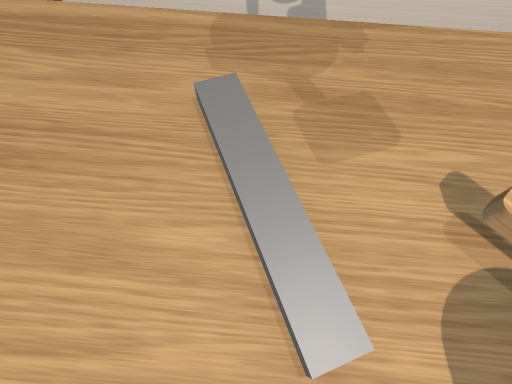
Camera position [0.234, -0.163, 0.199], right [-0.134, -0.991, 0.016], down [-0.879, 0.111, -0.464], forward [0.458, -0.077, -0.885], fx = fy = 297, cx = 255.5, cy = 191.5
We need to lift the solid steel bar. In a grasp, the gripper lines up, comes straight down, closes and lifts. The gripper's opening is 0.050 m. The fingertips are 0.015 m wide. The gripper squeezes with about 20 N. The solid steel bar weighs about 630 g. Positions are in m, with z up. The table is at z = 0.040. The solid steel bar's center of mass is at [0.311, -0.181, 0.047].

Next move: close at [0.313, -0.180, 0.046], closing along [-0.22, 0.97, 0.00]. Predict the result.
It's held firmly, and lifts cleanly.
